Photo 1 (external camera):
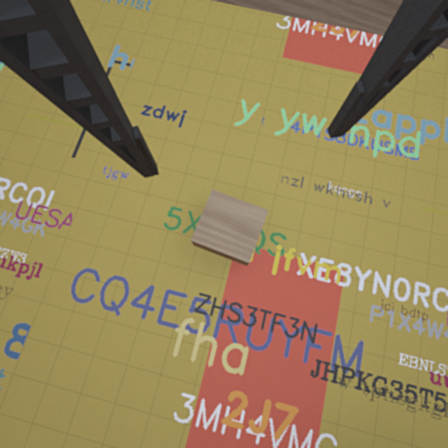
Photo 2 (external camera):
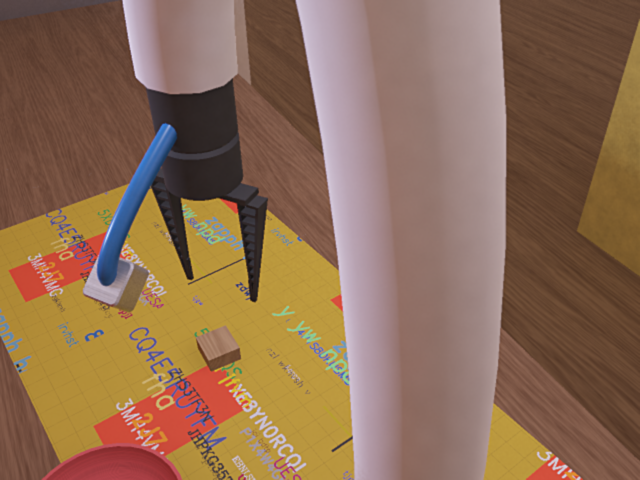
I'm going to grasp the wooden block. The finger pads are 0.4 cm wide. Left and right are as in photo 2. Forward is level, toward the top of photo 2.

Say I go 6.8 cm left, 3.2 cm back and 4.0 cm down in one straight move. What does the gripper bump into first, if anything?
Nothing
